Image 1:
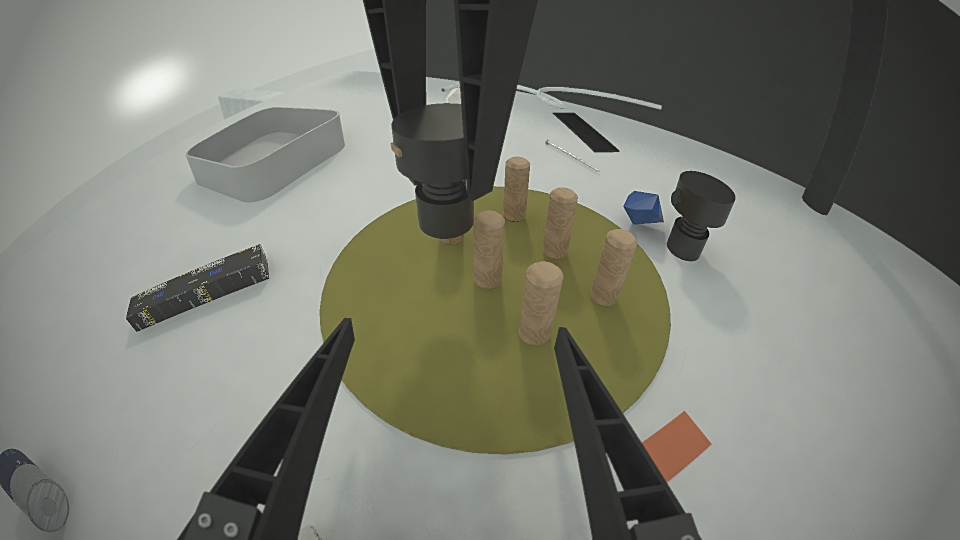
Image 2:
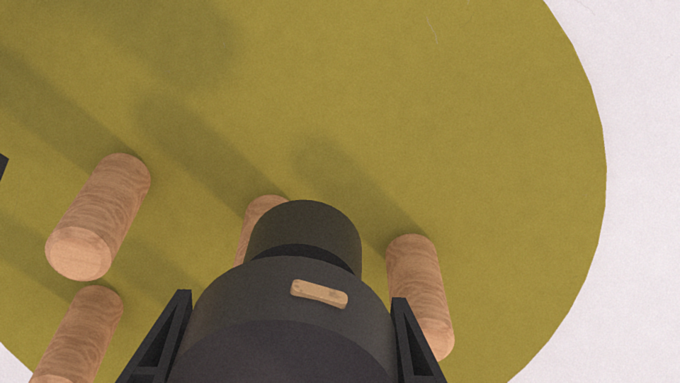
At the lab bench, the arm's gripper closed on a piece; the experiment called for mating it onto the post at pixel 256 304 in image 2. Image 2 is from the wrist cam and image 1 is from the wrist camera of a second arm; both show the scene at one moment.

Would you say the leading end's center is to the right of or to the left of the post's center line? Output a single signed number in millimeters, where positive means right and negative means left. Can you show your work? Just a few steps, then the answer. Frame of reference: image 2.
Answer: Leading end at (305, 248), post at (256, 304)
Gap along the axis ≈ 0.7 mm
Pushed straight on, it lands at (305, 247)
Its miss has a component of 41.2 px right
Scale that way ≈ 3.95 px/mm
Offset = 41.2 / 3.95 = 10.4 mm
So: 10.4

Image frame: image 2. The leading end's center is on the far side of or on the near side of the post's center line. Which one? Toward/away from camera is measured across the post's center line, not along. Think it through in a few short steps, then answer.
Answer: Image 2: leading end at (305, 248), post at (256, 304)
Image 1: leading end at (446, 221), post at (489, 217)
Let g be the gap along the axis, d the offset away from image 2's camera, and s the offset to the right in image 2
s ≈ 10.4 mm
In image 2 it looks -15.2 mm out along the axis: 0.62 g + 0.78 d - 0.04 s = -15.2
In image 1 it looks -21.5 mm across the axis (right is positive): 0.74 d - 0.67 s = -21.5
Solving: g = 0.9 mm, d = -19.6 mm
So: near side

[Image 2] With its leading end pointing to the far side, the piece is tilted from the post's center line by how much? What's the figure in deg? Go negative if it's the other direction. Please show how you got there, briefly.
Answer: If it were straight, the piece would be seen about 34° from end-on
It's seen about 33° from end-on
Its tail end leans 34 - 33 = 1° to the near side, so its leading end points to the far side
So: 1

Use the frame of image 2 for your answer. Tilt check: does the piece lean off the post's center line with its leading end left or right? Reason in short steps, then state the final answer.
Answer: Leading end at (305, 248)
30 mm back along its center line: (294, 325)
If it were straight, that would be at (299, 328)
The difference has a component of 5.2 px left
At about 4.79 px/mm, that's 5.2 / 4.79 = 1.1 mm
Its tail end leans asin(1.1 / 30) = 2° that way, so its leading end points right
So: right

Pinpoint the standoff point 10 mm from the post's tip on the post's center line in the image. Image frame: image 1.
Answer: (489, 200)

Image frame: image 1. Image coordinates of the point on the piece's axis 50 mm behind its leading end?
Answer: (441, 130)

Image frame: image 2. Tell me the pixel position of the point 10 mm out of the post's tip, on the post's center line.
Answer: (252, 330)

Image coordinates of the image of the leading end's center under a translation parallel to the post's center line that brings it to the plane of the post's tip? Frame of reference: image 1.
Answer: (446, 222)

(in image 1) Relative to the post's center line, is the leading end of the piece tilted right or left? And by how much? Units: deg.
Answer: 0°

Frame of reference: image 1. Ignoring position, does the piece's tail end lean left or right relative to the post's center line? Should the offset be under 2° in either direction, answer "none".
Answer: none
